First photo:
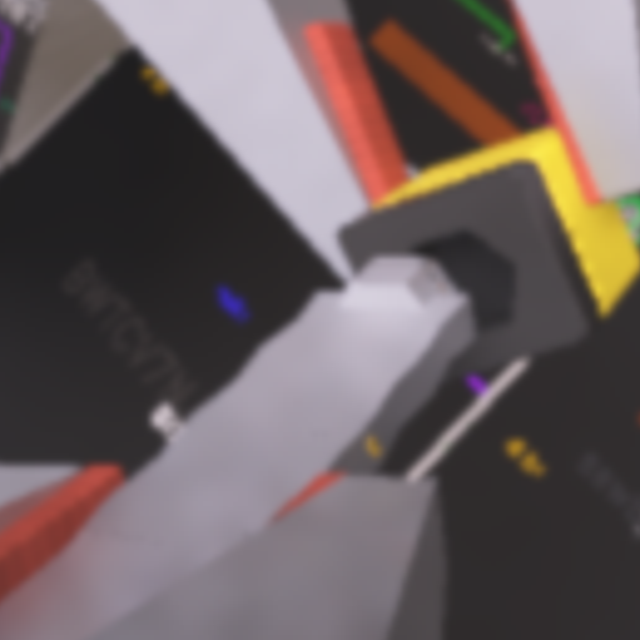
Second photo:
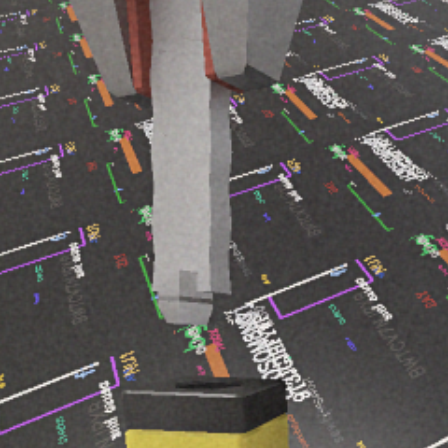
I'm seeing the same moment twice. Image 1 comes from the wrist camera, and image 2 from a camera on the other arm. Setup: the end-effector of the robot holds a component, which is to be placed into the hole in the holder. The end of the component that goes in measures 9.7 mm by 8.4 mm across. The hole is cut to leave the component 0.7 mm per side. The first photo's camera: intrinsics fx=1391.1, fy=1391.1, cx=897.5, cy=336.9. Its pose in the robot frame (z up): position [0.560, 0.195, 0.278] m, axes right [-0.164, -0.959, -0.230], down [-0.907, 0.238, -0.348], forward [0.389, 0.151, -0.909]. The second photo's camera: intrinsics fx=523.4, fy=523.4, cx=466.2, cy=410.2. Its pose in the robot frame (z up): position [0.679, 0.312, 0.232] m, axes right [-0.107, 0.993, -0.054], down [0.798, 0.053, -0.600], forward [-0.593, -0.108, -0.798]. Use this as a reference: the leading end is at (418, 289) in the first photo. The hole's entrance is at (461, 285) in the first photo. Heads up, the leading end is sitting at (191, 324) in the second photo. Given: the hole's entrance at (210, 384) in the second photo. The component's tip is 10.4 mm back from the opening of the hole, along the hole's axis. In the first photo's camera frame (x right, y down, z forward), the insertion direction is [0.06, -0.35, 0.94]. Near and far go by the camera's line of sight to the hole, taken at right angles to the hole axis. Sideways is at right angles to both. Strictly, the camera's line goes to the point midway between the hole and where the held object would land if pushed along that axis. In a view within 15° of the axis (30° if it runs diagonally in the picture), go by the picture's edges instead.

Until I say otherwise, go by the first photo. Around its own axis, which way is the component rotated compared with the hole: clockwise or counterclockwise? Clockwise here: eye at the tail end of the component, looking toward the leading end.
clockwise
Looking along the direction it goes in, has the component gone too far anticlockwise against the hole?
No
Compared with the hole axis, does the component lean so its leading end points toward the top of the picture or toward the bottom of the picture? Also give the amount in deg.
up, 6°
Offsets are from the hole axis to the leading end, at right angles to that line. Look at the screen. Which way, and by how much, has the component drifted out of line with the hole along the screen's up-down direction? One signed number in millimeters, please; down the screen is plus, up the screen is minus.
-3.0 mm
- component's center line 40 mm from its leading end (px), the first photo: (205, 534)
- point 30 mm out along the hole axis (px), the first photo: (329, 402)
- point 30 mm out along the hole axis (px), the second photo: (198, 204)
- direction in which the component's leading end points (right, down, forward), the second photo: [-0.05, 0.99, 0.10]
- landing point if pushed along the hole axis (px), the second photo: (195, 386)
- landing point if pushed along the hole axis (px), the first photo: (458, 256)
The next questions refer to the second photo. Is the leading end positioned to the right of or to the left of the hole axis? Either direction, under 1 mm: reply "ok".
left
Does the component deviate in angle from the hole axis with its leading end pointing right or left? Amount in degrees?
left, 4°
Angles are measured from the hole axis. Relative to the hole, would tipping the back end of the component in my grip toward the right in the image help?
No
